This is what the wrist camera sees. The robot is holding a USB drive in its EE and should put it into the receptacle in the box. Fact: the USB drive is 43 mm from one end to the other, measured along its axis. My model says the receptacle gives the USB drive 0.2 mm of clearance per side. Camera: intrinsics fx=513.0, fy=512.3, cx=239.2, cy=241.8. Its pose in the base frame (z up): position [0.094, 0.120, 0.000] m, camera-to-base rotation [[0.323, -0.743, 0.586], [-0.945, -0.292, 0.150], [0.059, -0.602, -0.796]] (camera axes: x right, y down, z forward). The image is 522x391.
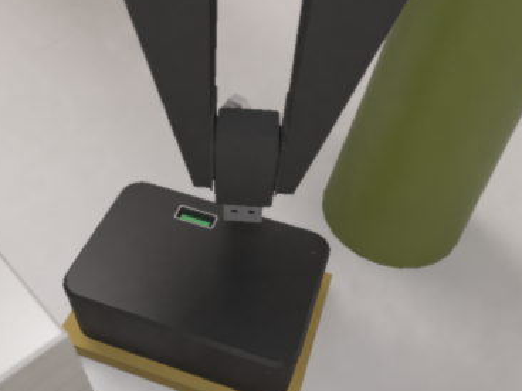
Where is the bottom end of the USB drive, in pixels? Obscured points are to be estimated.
(242, 215)

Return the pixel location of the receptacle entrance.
(196, 216)

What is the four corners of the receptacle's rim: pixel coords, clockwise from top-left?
(181, 206), (216, 216), (211, 227), (175, 216)

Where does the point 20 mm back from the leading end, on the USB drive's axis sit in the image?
(245, 177)

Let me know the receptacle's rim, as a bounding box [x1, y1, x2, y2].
[175, 206, 216, 227]

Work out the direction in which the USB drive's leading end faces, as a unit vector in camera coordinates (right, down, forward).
[-0.03, 0.50, 0.87]

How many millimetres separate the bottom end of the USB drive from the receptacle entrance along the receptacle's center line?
2.6 mm

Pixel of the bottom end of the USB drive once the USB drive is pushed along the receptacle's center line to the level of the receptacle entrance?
(242, 220)

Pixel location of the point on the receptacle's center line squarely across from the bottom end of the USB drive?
(195, 211)

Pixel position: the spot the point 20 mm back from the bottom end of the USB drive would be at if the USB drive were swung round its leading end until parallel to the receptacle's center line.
(247, 171)

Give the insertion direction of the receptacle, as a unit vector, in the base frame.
[0.00, 0.00, -1.00]

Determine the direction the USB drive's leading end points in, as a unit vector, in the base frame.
[0.13, 0.01, -0.99]

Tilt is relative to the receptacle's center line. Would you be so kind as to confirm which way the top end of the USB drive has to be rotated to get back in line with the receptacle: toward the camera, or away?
Away

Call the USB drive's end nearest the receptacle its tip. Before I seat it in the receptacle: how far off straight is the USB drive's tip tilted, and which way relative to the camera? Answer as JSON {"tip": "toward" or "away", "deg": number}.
{"tip": "away", "deg": 7}

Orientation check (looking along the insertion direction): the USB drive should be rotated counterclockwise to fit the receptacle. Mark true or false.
False

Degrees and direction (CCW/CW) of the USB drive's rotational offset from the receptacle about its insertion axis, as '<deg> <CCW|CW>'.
15 CCW

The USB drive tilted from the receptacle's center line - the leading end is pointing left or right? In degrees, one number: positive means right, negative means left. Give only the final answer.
2

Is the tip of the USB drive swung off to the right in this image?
Yes.

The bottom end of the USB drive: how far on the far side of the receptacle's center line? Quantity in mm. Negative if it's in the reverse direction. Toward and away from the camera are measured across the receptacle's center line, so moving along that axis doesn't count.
-0.8

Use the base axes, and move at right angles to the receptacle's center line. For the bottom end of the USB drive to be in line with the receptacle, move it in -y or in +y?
+y
